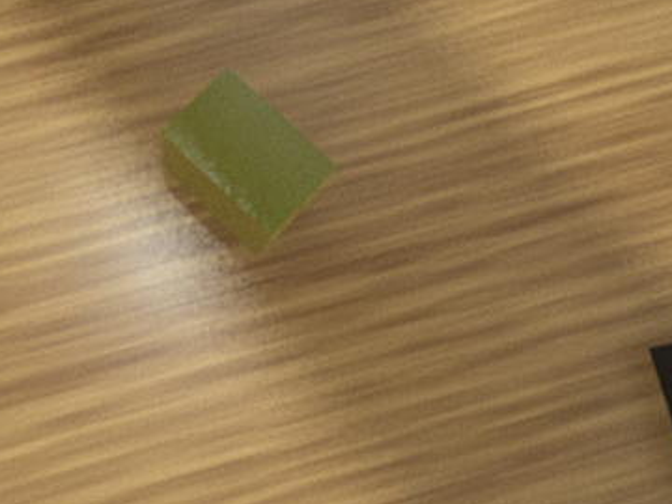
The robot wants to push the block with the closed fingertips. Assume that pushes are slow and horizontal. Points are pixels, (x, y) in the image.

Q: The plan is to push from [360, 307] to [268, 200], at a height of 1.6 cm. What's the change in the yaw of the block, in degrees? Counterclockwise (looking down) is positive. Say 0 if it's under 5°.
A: 0
